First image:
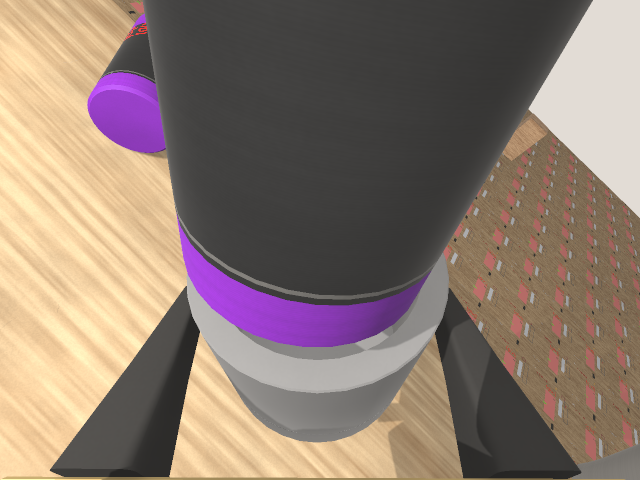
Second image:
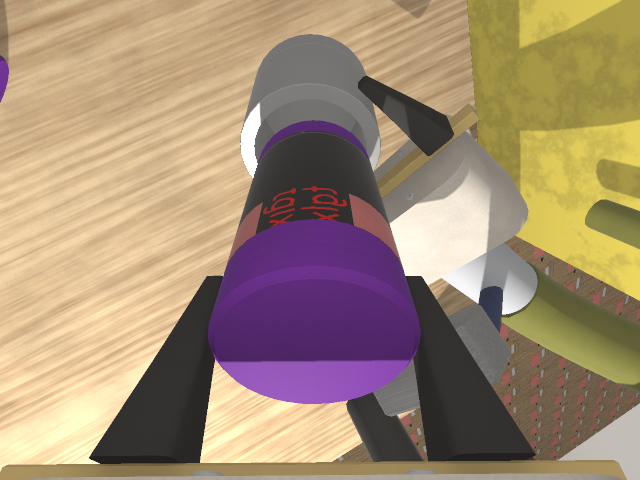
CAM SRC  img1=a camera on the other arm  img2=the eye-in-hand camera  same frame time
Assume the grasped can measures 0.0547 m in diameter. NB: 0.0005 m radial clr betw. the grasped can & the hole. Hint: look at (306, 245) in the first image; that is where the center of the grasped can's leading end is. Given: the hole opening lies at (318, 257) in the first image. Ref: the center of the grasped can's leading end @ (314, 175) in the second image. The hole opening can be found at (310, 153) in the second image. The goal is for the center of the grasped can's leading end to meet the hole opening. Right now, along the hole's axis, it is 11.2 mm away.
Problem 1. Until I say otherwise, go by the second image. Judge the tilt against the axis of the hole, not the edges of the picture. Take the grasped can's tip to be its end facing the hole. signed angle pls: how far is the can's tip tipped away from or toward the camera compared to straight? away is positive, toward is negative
+11°
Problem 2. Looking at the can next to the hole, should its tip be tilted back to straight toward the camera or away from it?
Its tip should be tilted back toward the camera.
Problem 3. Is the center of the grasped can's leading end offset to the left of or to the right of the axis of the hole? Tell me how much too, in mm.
1.9 mm right
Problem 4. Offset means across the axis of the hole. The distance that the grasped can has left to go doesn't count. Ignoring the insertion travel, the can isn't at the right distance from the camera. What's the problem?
It's too far from the camera.
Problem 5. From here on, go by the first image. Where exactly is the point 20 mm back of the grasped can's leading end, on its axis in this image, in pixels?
(320, 175)
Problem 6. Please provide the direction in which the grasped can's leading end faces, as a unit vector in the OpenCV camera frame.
[-0.16, 0.70, 0.69]
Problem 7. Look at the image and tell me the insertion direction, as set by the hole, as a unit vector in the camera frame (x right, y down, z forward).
[-0.01, 0.62, 0.78]
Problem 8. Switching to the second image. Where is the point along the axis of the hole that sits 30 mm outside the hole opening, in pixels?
(310, 192)
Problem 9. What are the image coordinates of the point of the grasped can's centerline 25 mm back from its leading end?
(314, 201)
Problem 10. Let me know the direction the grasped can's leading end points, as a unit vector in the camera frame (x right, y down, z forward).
[-0.01, -0.59, 0.80]
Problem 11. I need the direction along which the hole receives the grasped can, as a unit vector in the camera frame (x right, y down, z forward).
[-0.01, -0.74, 0.67]
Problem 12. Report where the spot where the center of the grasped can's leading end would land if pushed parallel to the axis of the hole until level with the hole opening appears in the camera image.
(314, 161)
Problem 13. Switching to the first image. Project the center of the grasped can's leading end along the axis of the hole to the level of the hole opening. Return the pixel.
(307, 271)
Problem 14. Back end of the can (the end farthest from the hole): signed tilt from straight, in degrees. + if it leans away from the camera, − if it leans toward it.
7°
